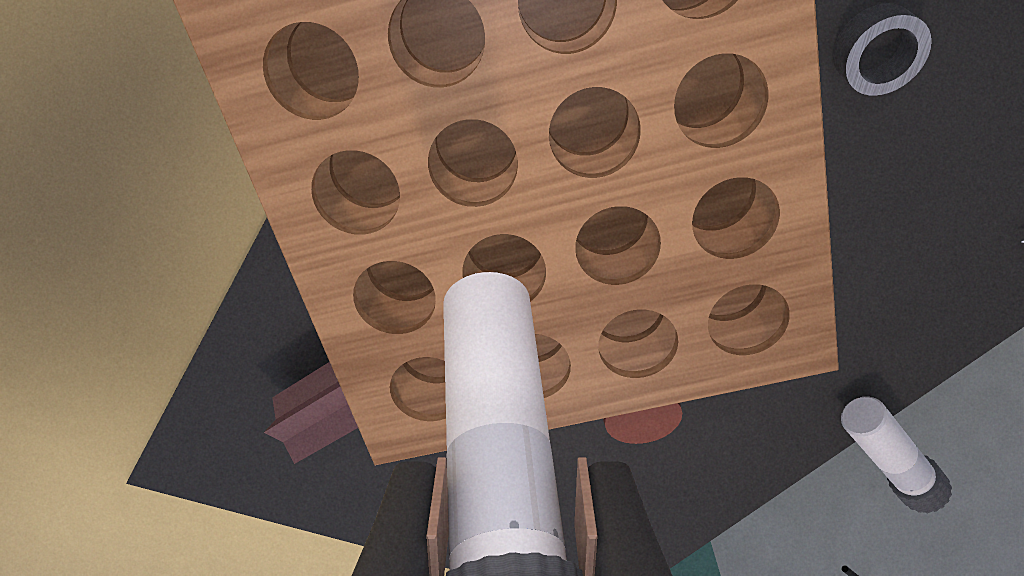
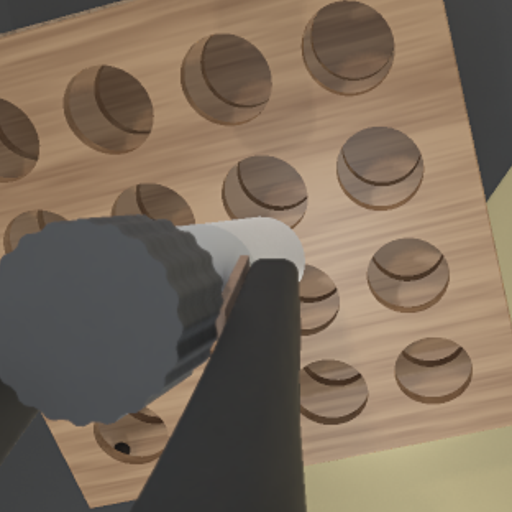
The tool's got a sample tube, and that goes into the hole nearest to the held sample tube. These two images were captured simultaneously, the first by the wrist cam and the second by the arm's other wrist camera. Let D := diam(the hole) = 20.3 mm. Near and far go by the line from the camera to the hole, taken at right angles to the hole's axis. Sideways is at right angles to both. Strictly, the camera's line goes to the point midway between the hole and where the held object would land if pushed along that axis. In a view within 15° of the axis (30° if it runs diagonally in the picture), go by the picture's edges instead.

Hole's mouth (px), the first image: (504, 272)
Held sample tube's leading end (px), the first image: (486, 299)
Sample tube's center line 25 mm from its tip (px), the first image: (494, 397)
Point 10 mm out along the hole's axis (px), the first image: (503, 291)
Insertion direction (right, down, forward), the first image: [0.00, -0.44, 0.90]
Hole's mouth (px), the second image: (264, 197)
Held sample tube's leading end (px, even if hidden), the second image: (263, 260)
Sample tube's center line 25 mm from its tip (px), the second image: (225, 273)
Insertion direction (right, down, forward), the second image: [0.01, -0.38, 0.92]
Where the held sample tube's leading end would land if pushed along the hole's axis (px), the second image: (280, 218)
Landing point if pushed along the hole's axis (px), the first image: (489, 253)
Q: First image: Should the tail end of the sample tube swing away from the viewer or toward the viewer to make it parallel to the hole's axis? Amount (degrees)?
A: Toward, 19°
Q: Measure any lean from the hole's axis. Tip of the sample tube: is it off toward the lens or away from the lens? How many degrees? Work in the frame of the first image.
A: Toward the lens, 19°
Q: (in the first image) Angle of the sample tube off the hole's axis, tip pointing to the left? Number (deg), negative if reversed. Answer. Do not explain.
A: 6
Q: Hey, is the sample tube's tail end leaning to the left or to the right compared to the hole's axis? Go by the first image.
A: Right
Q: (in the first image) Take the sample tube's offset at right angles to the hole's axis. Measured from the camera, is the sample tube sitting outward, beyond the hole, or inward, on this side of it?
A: Inward
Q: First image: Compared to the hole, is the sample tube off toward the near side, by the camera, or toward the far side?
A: Toward the near side, 5.0 mm.
